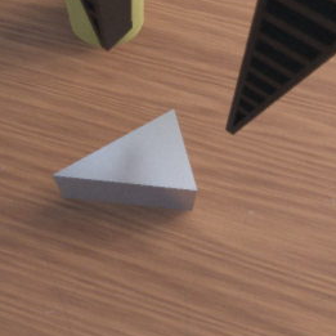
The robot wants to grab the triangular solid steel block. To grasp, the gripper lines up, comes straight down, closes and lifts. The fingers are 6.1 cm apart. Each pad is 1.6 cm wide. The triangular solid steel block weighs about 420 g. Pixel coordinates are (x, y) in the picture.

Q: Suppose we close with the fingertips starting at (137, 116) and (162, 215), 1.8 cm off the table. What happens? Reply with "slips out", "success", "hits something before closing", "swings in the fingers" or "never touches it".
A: success
